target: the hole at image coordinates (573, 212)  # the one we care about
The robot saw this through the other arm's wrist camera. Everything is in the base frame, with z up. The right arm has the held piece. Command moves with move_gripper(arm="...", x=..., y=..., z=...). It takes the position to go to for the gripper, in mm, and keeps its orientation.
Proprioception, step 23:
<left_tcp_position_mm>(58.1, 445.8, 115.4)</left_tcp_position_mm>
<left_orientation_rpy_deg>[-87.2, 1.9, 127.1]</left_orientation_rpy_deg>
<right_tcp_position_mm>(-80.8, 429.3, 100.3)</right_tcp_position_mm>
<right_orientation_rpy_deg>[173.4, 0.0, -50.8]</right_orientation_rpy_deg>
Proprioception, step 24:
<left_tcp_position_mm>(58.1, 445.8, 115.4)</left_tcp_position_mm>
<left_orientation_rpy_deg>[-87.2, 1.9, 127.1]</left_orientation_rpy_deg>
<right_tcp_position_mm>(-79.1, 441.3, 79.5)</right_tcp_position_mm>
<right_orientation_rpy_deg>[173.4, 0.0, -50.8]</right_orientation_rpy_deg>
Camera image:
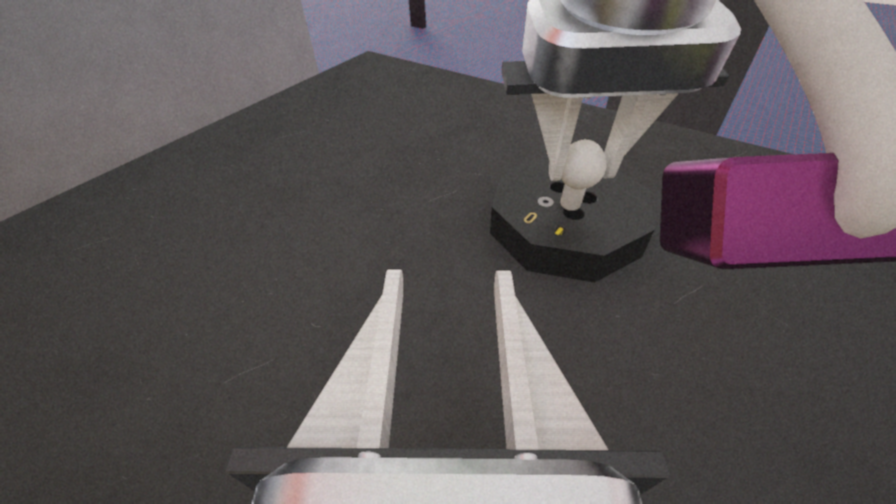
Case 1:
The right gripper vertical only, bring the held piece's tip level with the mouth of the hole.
move_gripper(arm="right", x=-79.1, y=441.3, z=78.1)

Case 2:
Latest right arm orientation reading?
[173.4, 0.0, -50.8]

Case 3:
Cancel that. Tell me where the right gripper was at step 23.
(-80.8, 429.3, 100.3)
